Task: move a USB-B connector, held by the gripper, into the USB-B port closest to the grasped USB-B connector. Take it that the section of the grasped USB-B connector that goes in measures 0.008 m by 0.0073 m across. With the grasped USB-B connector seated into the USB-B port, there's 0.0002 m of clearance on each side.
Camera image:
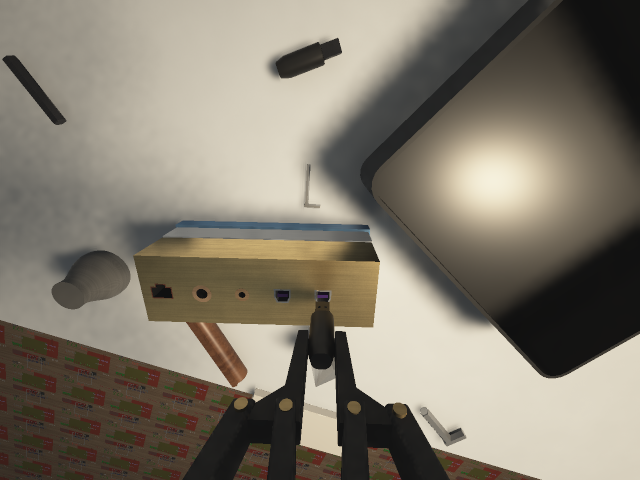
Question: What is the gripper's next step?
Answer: It's lined up and straight, so guide it straight in.
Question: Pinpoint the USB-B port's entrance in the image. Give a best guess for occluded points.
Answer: [322, 297]
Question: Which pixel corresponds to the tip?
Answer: [322, 306]
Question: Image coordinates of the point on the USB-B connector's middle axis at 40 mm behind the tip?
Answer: [321, 358]
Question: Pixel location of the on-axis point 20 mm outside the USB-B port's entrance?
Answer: [322, 316]
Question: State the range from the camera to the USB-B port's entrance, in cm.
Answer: 17.5 cm
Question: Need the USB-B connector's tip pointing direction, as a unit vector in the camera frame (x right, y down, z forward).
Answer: [0.02, -0.35, 0.94]
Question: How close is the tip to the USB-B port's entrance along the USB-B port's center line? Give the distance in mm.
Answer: 10.3 mm
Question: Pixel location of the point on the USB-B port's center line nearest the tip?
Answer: [322, 306]
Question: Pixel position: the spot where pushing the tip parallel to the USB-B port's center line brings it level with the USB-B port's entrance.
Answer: [322, 297]
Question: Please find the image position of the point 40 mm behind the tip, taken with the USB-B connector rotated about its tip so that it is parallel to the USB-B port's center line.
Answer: [321, 358]
